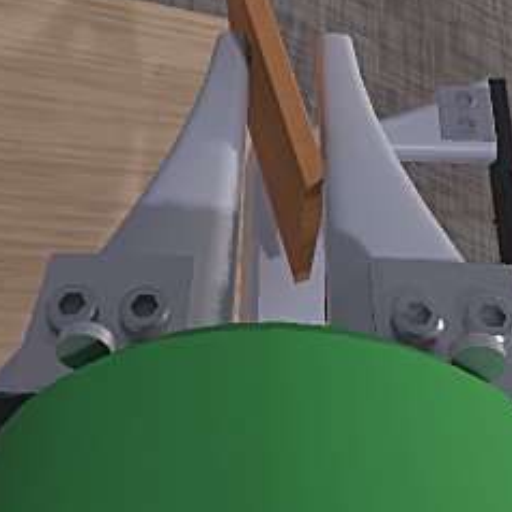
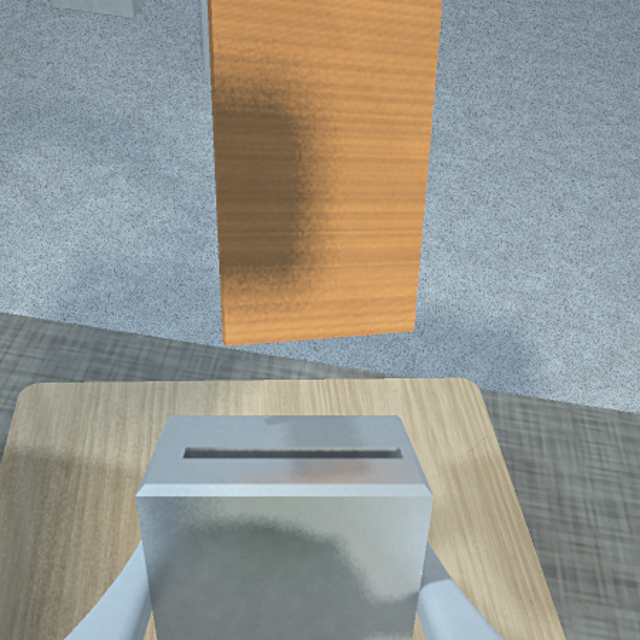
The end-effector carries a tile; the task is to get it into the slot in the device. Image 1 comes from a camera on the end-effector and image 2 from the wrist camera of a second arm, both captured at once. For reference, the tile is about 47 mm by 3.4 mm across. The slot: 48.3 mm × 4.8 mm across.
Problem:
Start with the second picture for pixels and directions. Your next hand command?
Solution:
Swing the tile's back end 6° towards the camera, pivoting on its tip. Turn it 19° clockwise, as seen from its back end. Shift the tile 6 mm left and 19 mm towards the camera. Then guide it straight in.

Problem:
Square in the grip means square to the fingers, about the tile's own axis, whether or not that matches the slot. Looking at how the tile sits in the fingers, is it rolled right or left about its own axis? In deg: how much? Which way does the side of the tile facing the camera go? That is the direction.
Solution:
Right, 19°
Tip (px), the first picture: x=271, y=179
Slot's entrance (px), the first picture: x=333, y=231
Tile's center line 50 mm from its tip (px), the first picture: x=269, y=112
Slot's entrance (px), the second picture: x=292, y=452
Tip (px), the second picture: x=322, y=337
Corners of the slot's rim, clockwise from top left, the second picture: x=186, y=447, x=399, y=447, x=403, y=458, x=182, y=458
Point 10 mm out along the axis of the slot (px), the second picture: x=293, y=412
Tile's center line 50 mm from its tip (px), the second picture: x=328, y=90
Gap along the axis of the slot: 21 mm
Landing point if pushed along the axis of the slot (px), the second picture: x=319, y=416
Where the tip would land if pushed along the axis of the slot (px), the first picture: x=263, y=200
